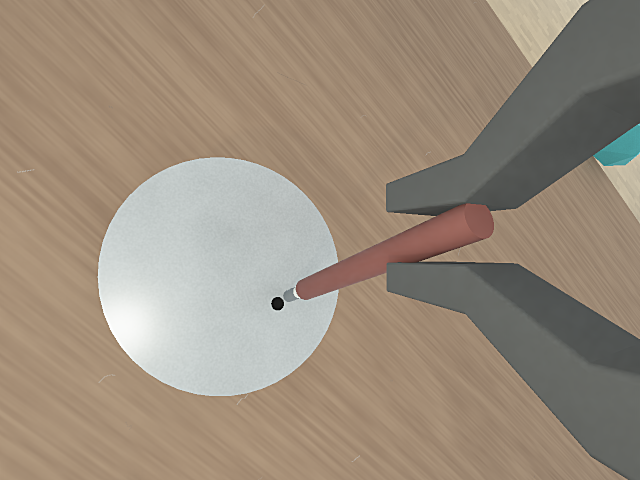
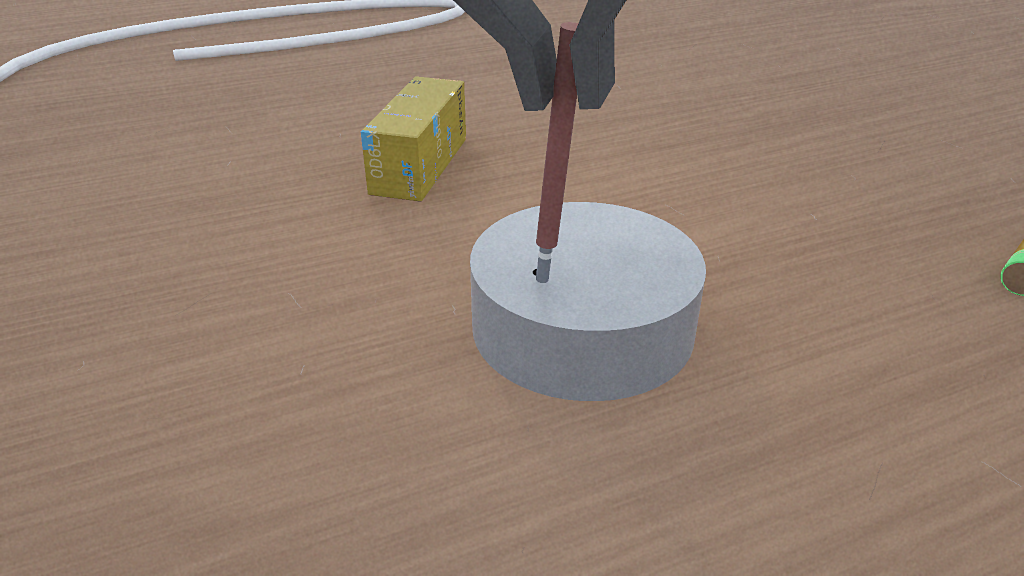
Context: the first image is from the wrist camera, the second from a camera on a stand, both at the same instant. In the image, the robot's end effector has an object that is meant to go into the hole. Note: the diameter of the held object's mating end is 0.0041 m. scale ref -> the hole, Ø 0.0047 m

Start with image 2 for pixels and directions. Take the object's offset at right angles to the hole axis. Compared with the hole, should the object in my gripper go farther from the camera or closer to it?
It should go farther from the camera.
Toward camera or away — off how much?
4.5 mm toward the camera.
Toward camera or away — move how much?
4.5 mm away from the camera.
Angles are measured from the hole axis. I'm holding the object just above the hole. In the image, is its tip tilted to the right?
No
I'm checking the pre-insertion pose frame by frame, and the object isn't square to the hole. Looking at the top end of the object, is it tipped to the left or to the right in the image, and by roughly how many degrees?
To the right, about 4°
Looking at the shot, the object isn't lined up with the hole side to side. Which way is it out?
Right
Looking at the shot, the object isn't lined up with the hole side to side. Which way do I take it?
Left
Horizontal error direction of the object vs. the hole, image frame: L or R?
R
